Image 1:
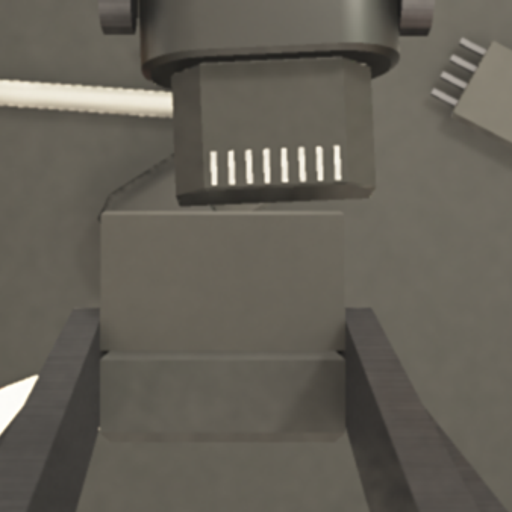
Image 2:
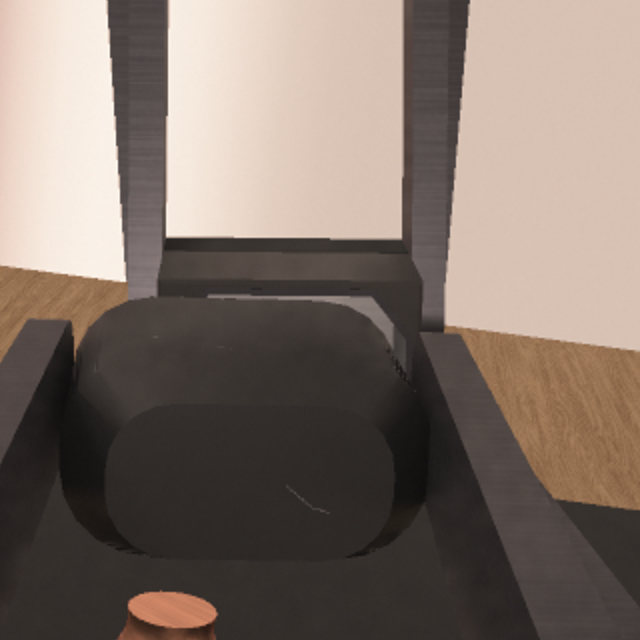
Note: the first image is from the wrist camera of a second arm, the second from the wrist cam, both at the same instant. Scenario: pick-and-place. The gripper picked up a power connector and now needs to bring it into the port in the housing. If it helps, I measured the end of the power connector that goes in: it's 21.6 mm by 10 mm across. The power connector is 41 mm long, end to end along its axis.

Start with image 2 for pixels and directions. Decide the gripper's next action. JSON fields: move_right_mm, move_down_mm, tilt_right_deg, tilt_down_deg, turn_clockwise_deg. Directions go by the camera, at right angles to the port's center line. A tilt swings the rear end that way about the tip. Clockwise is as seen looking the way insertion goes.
{"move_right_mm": 5.8, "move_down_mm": 0.8, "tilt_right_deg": -2, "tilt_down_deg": 0, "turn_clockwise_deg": -1}
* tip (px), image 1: [275, 195]
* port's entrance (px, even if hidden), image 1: [222, 220]
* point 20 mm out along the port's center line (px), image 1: [222, 39]
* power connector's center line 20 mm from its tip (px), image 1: [267, 13]
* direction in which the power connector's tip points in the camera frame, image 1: [0.04, 1.00, -0.05]
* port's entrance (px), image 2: [289, 350]
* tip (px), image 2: [229, 349]
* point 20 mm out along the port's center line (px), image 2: [296, 406]
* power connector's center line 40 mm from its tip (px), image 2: [249, 480]
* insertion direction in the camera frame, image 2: [-0.01, -0.26, 0.96]
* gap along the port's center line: 2.7 mm
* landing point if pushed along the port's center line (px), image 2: [229, 343]
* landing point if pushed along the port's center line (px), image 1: [275, 219]
